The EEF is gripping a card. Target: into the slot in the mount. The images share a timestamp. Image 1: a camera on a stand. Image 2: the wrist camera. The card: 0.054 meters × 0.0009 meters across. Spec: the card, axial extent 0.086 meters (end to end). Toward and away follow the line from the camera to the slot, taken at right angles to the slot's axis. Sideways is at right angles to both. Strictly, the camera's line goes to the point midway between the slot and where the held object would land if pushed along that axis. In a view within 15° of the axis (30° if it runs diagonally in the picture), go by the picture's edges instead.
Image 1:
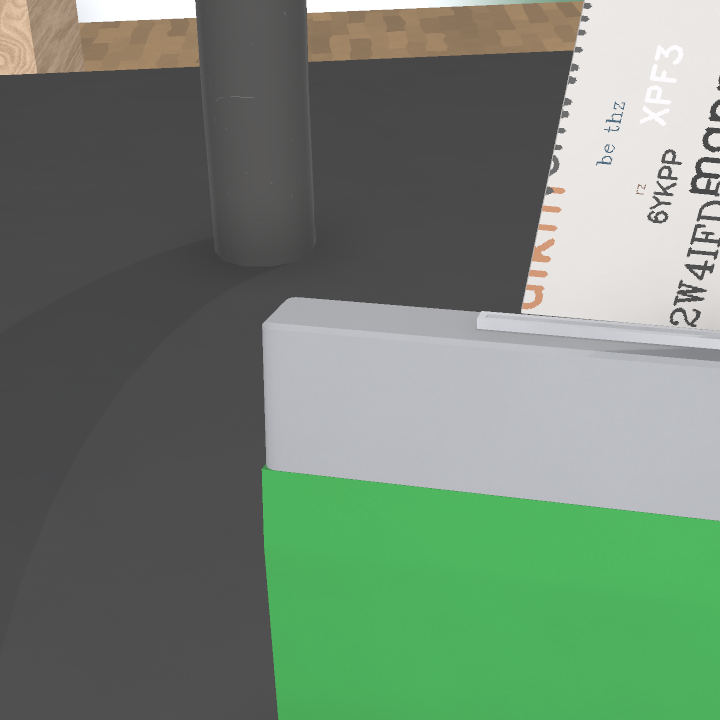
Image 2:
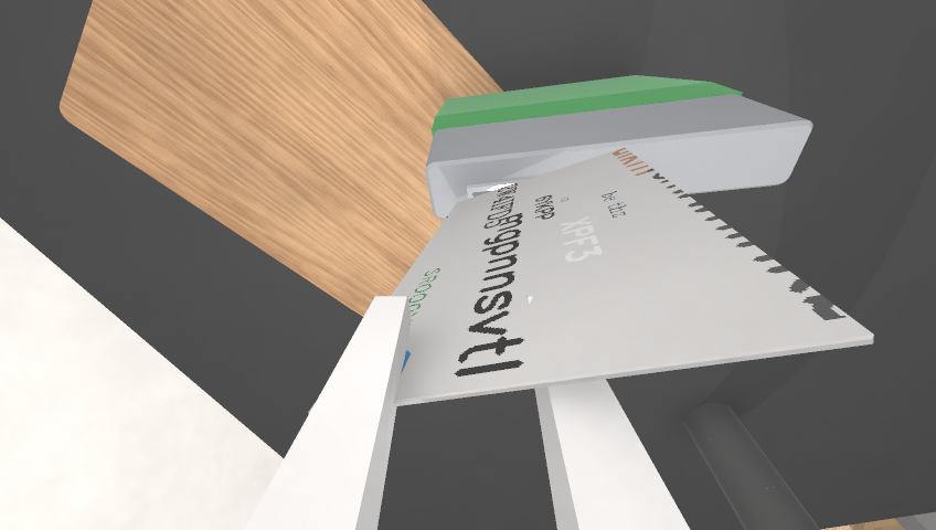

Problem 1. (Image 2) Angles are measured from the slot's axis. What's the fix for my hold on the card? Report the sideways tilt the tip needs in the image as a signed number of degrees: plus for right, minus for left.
-5°
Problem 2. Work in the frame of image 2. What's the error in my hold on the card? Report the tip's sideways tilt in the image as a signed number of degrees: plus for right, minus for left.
5°
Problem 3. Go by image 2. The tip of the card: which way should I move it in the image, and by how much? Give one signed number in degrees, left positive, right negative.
5°
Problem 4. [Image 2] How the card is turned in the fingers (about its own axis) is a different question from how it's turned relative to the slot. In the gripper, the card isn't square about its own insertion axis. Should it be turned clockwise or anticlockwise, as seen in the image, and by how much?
clockwise, 21°
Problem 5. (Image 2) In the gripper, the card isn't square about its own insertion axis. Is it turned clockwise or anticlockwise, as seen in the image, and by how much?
anticlockwise, 21°
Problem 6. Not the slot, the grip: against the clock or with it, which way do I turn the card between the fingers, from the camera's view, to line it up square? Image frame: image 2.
with
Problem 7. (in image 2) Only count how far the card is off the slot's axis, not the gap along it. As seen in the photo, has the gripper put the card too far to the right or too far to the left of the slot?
It has put it too far to the left.
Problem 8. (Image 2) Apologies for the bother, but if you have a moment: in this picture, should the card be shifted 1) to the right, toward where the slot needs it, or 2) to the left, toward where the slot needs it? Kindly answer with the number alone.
1
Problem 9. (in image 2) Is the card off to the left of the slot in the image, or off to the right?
It's off to the left.
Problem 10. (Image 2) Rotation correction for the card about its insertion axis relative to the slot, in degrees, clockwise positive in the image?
+16
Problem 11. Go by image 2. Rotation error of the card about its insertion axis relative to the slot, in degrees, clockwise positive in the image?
-16
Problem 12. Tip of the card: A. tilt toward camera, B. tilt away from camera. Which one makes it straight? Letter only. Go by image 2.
A
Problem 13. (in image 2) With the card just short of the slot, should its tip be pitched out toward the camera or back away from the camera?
Out toward the camera
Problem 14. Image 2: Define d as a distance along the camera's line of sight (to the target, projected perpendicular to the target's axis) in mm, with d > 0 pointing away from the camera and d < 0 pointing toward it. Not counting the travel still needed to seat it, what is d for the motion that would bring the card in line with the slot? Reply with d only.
7.8
